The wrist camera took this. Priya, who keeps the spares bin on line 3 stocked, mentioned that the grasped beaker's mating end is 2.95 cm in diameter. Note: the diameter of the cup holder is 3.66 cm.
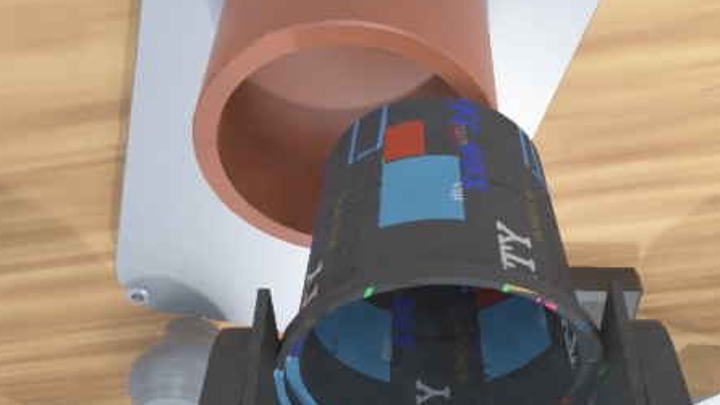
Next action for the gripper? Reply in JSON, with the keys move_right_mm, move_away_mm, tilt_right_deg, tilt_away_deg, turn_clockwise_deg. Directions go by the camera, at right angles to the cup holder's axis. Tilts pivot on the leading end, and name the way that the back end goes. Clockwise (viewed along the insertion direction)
{"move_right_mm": -11.9, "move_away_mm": 0.1, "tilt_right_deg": 0, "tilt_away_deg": -1, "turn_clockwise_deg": 0}
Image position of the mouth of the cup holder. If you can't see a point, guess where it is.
x=347, y=151
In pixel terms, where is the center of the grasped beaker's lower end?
x=433, y=181
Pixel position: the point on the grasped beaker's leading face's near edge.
x=438, y=96
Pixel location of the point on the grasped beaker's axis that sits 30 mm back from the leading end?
x=439, y=367
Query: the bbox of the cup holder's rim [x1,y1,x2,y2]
[216, 45, 477, 240]
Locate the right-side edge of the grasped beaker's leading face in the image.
x=541, y=183
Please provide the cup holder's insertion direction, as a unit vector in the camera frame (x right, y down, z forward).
[-0.01, -0.67, 0.74]
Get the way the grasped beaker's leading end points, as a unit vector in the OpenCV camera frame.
[-0.01, -0.68, 0.73]
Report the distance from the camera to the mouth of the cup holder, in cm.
12.9 cm
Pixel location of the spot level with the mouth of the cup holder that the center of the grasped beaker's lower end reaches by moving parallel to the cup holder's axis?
x=432, y=153
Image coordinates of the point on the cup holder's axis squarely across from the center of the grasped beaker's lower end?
x=345, y=180
